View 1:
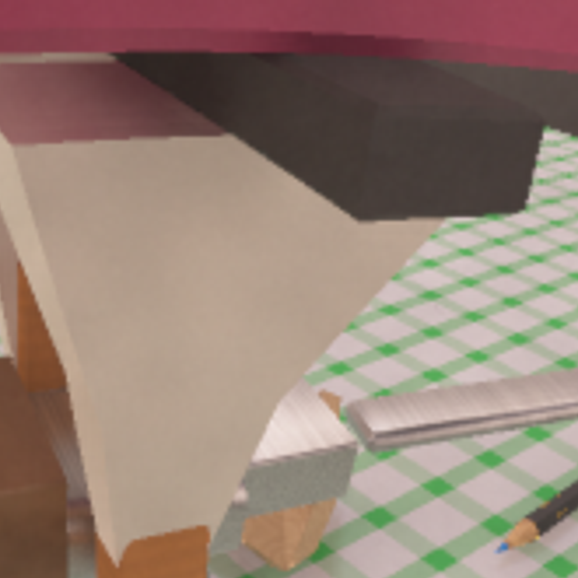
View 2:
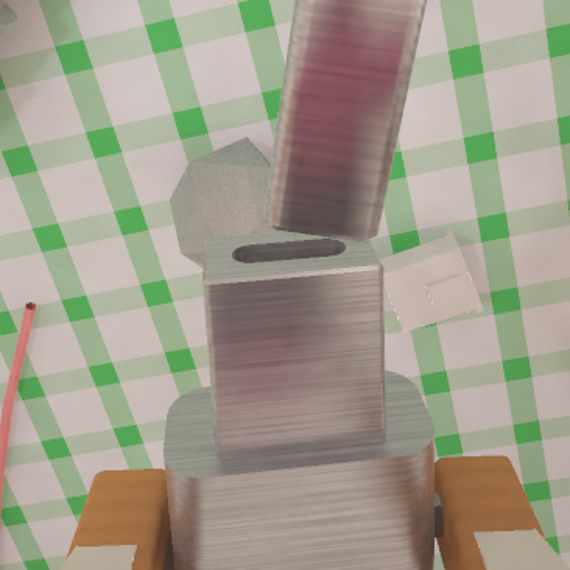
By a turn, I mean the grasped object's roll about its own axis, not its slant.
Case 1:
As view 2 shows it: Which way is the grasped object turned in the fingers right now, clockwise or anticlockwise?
anticlockwise
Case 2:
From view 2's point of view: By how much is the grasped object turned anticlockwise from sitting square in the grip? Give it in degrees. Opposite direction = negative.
5.0
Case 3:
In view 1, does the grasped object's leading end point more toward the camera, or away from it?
away
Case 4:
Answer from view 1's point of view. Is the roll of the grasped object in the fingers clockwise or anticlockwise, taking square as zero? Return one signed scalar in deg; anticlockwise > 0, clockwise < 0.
-5.0
